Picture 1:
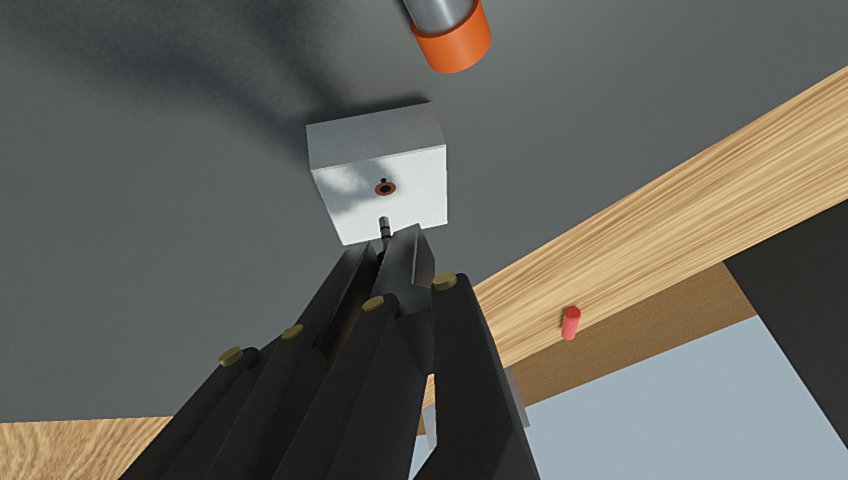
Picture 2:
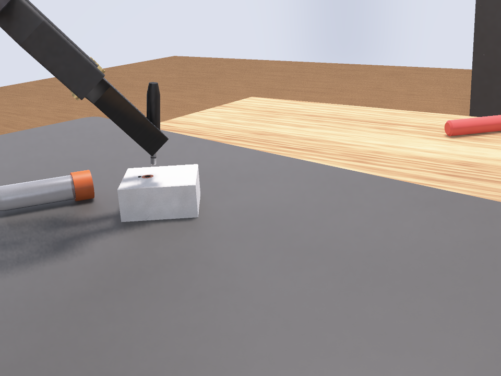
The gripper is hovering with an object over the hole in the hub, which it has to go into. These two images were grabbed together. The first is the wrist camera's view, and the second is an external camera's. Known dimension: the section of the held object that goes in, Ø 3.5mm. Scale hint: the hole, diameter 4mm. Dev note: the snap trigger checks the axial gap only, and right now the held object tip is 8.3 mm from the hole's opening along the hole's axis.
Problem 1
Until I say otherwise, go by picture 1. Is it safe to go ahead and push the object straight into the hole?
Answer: Not yet. Swing the object's rear end 6° closer to the camera, pivoting on its leading end. Shift the object 2.7 mm right and 4.8 mm closer to the camera. Then push it straight in.
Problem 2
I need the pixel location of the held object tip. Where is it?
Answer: (383, 217)
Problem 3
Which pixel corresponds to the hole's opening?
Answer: (385, 188)
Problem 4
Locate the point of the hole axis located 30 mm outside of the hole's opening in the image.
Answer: (401, 264)
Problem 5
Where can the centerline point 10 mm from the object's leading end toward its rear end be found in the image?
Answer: (387, 243)
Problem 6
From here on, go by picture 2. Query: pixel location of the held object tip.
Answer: (153, 164)
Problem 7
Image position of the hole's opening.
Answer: (147, 176)
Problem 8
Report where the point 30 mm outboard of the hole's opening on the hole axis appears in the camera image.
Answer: (142, 128)
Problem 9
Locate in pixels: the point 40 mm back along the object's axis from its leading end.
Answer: (153, 99)
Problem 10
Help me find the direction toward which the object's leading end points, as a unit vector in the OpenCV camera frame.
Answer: [-0.05, 0.94, 0.34]
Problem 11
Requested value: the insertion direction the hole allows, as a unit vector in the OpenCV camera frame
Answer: [0.05, 0.95, 0.31]
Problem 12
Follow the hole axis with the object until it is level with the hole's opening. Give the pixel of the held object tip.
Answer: (154, 177)
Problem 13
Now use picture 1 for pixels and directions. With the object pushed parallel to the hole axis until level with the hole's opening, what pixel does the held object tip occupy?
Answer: (379, 198)
